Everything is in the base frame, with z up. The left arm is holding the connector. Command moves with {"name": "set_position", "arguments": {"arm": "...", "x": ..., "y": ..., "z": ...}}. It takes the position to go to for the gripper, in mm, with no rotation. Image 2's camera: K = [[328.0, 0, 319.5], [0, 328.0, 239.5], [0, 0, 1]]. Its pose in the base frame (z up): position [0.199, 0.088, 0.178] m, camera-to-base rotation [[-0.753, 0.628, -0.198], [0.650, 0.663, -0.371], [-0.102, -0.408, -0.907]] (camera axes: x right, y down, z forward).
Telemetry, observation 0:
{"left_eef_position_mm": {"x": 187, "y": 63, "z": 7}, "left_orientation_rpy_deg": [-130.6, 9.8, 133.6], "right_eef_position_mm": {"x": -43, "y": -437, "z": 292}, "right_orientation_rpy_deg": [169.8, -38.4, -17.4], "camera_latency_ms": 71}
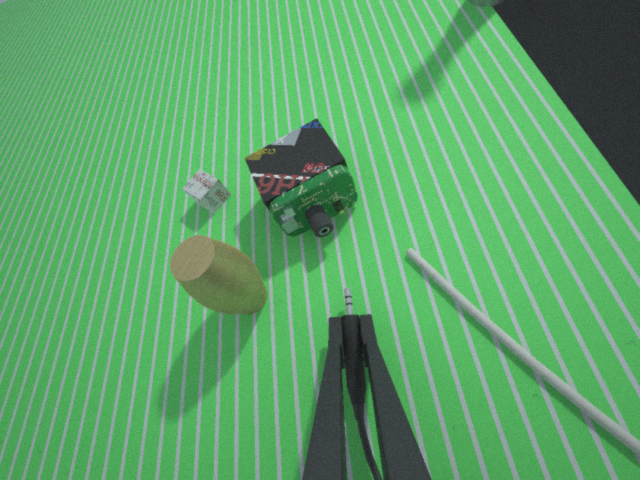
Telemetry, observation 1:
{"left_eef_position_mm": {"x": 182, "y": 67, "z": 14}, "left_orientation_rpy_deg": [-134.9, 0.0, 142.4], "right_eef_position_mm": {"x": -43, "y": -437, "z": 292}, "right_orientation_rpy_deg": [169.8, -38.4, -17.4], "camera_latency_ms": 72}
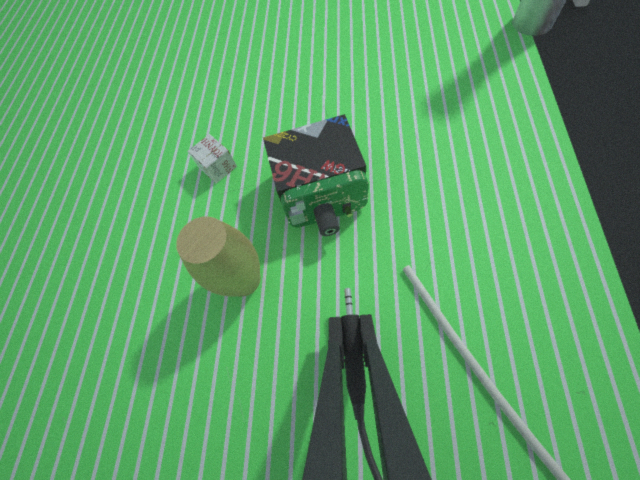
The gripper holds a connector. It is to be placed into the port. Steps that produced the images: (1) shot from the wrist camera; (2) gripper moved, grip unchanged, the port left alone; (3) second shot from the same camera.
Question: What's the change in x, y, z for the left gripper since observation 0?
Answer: {"x": -5, "y": 4, "z": 7}
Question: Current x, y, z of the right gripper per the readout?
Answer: {"x": -43, "y": -437, "z": 292}
